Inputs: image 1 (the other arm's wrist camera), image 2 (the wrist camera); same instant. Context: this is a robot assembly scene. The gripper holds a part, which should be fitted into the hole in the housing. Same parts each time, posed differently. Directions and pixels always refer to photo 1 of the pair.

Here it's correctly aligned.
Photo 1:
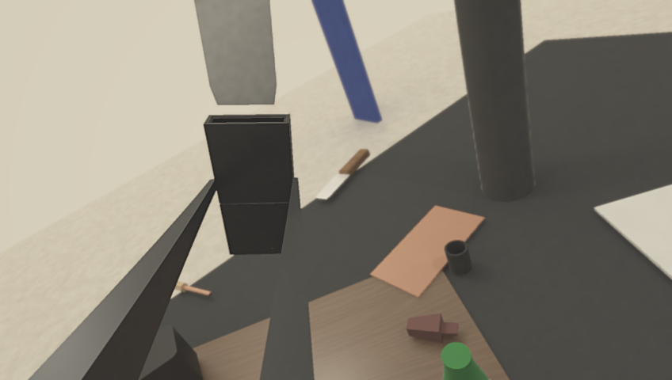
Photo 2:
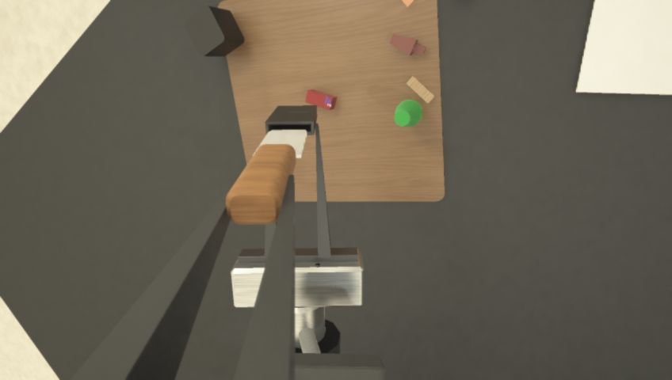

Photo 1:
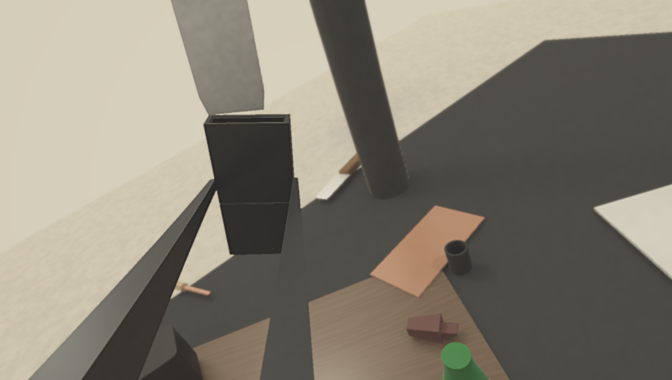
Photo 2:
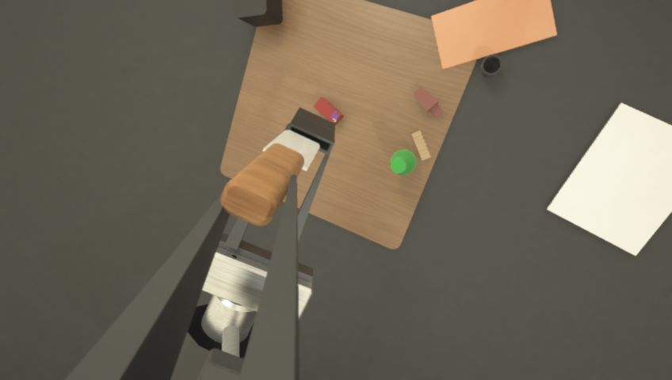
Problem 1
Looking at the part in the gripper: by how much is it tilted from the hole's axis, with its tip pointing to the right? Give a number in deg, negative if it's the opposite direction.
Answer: 5
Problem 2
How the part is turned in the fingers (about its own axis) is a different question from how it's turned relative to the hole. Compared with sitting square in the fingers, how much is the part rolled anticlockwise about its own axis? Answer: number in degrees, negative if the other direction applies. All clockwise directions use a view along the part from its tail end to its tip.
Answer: -25
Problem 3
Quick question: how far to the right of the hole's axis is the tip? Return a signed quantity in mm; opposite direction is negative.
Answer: -4.3
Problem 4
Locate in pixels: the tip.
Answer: x=236, y=112
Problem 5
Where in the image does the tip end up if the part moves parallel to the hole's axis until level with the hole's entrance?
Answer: x=237, y=118
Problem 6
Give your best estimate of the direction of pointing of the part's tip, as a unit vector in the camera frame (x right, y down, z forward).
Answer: [0.08, 0.83, 0.55]

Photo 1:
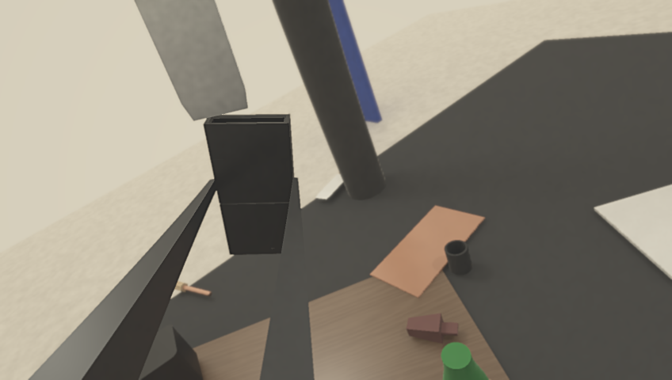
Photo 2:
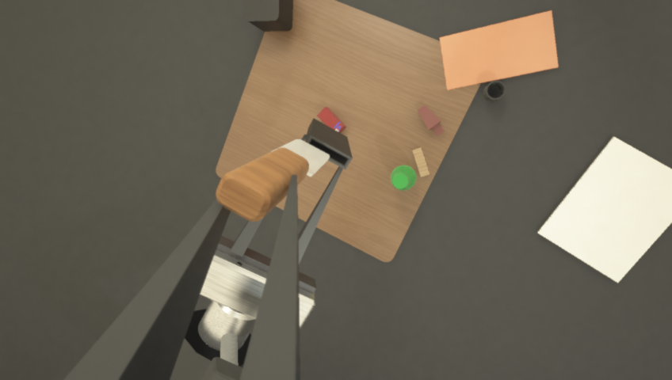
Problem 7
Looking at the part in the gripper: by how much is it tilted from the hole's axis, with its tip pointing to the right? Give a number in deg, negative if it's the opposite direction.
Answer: 12
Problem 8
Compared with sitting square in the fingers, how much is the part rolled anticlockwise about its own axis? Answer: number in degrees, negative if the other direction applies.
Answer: -28
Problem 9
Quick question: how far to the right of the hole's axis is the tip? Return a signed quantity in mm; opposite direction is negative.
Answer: -10.5
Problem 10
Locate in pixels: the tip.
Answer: x=220, y=114
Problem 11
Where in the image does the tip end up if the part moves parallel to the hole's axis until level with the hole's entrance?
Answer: x=221, y=120
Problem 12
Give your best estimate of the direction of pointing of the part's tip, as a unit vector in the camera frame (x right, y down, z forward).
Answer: [0.20, 0.81, 0.55]
